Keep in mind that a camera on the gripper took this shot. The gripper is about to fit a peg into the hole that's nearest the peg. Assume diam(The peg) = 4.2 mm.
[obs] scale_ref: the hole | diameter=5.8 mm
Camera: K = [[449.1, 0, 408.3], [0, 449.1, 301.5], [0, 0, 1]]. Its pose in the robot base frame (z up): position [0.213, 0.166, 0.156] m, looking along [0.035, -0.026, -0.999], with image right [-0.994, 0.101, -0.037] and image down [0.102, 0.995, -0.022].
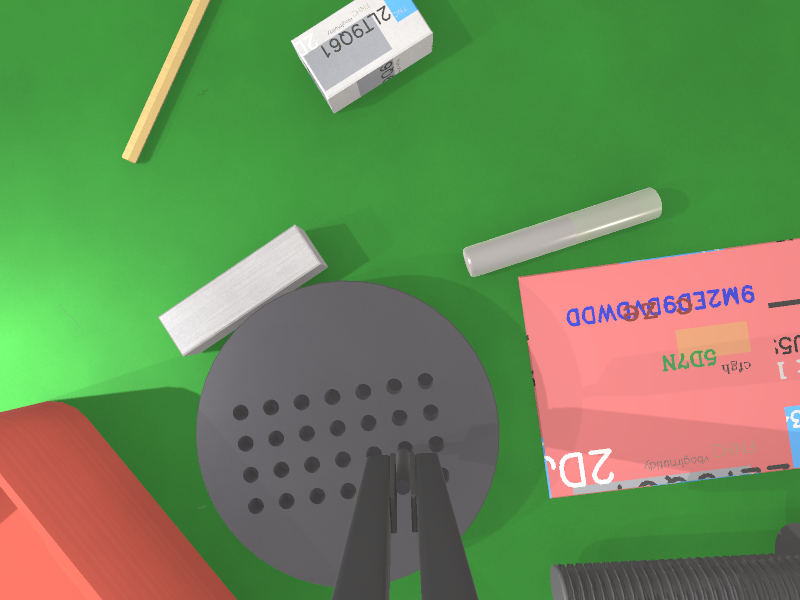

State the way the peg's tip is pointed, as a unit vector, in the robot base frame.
[0.05, -0.02, -1.00]

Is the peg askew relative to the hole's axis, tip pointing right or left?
left

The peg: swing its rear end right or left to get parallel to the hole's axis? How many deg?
left, 2.9°

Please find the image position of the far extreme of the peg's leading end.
(402, 460)

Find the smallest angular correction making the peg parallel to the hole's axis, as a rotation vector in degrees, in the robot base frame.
[1, 3, 0]

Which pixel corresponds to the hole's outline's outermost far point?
(403, 457)

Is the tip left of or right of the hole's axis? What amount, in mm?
left, 0.3 mm

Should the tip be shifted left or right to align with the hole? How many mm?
right, 0.3 mm

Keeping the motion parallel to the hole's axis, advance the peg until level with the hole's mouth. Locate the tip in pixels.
(403, 451)

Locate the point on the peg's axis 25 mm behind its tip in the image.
(403, 482)

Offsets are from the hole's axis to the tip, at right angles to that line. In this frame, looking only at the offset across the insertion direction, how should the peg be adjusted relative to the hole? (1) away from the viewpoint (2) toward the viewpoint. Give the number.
2

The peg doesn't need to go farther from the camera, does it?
No, it doesn't.

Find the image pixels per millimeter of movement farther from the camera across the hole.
2.8

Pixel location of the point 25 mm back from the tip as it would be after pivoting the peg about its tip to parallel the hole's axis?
(399, 481)

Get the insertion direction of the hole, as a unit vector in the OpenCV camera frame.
[0.04, 0.02, 1.00]

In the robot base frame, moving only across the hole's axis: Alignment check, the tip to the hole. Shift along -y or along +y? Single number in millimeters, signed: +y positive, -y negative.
-0.8

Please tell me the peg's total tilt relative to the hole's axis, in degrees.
2.9°
